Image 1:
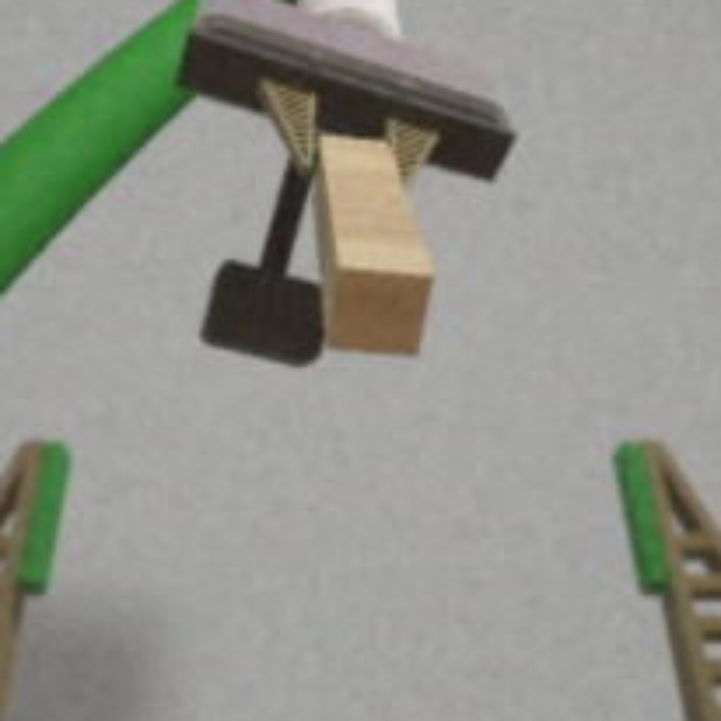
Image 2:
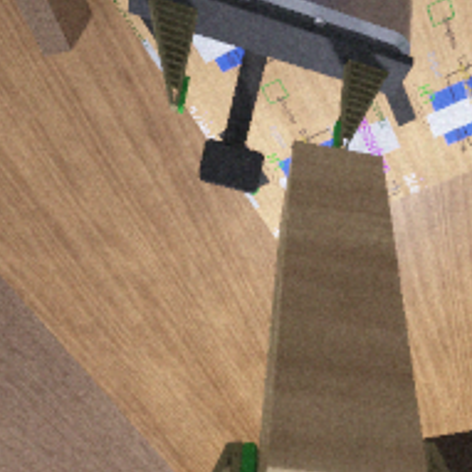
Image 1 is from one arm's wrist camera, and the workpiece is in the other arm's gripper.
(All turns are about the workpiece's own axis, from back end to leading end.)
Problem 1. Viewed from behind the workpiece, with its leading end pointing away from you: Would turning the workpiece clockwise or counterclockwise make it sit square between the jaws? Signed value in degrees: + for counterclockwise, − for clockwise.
11
